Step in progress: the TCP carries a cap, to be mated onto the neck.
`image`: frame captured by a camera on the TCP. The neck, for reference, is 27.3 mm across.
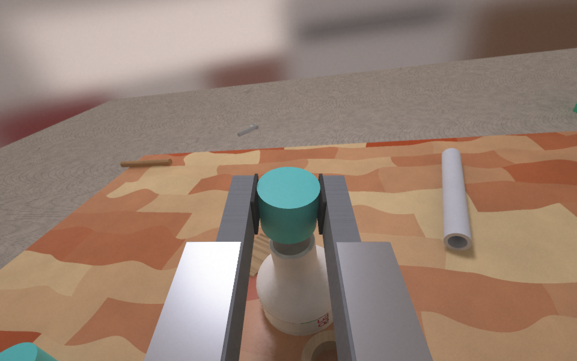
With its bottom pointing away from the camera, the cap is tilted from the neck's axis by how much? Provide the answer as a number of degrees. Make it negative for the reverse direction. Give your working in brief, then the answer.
If it were straight, the cap would be seen about 48° from end-on
It's seen about 41° from end-on
Its rear end leans 48 - 41 = 7° nearer to the camera, so its bottom points further from the camera
So: 7
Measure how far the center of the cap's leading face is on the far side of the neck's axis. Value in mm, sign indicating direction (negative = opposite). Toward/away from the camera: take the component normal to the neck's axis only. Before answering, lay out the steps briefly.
Bottom at (288,221), neck at (291,240)
Gap along the axis ≈ 12.0 mm
Pushed straight on, it lands at (291,236)
Its miss has a component of 3.9 px further from the camera
Scale that way ≈ 1.25 px/mm
Offset = 3.9 / 1.25 = 3.1 mm
So: 3.1
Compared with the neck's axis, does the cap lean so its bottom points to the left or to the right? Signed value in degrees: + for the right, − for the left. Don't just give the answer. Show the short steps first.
Bottom at (288,221)
20 mm back along its center line: (288,195)
If it were straight, that would be at (283,192)
The difference has a component of 4.7 px to the right
At about 1.92 px/mm, that's 4.7 / 1.92 = 2.4 mm
Its rear end leans asin(2.4 / 20) = 7° that way, so its bottom points to the left
So: -7
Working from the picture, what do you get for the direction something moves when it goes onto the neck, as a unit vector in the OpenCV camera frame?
[0.14, 0.83, 0.55]
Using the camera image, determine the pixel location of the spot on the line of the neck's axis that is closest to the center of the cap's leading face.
(288,224)
